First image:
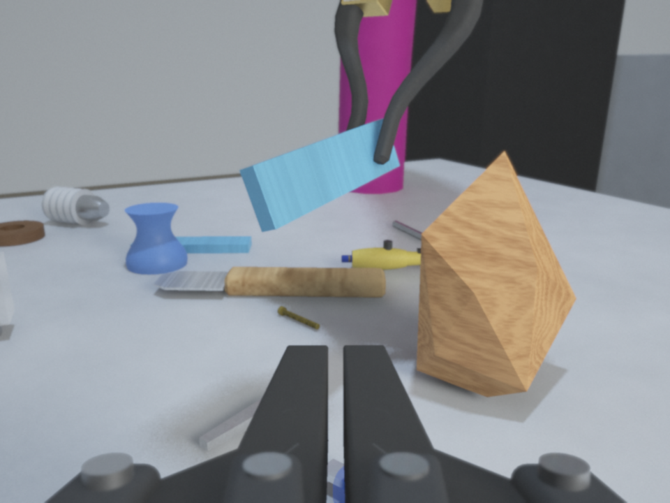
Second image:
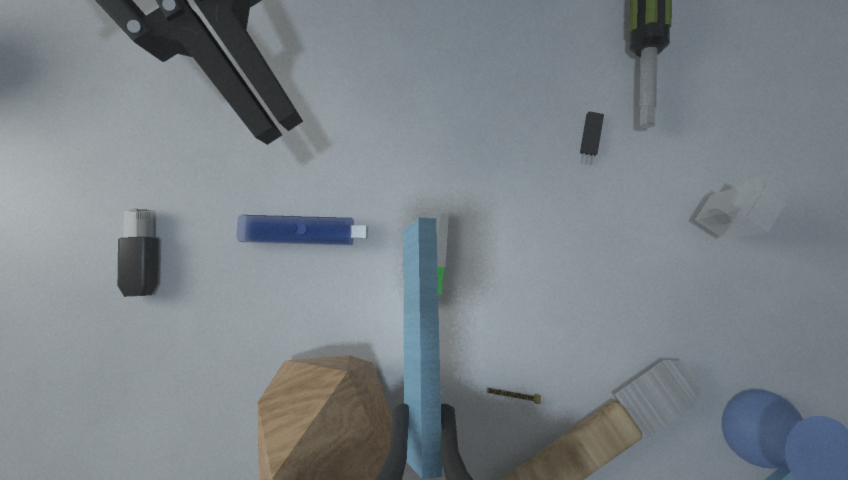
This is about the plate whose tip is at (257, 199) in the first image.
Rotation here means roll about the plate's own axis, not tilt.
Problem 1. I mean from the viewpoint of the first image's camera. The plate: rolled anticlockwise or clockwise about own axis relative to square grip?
Anticlockwise
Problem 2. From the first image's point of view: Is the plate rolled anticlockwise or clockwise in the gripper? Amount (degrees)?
Anticlockwise, 18°
